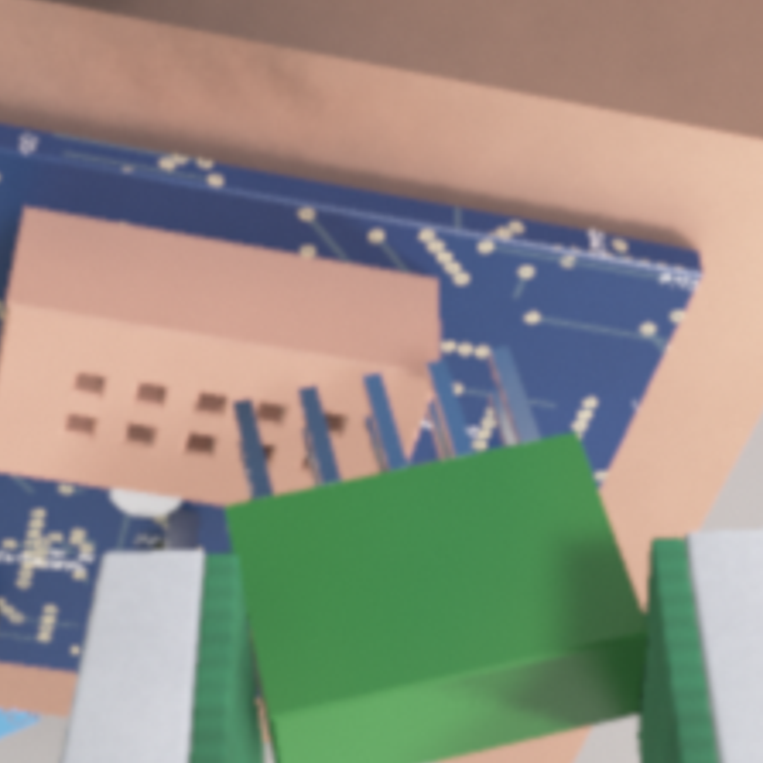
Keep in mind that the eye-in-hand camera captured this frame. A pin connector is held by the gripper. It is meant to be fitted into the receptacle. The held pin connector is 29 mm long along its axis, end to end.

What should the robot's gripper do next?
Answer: Tilt the pin connector's tail end 12.9° left and 3.7° toward the camera, pivoting on its leading end. Twist it 16.2° clockwise, as seen from its tail end. Move the pin connector 13.5 mm left and 10.8 mm away from the camera. Then guide it straight in.
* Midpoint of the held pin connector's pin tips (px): (373, 399)
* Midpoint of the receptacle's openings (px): (204, 425)
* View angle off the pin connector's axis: 52.7°
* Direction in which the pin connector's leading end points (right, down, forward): [-0.24, -0.70, 0.67]
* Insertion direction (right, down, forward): [-0.02, -0.66, 0.75]
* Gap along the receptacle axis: 6.4 mm
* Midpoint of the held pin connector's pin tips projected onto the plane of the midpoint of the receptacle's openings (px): (373, 341)
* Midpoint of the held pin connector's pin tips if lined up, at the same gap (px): (199, 484)
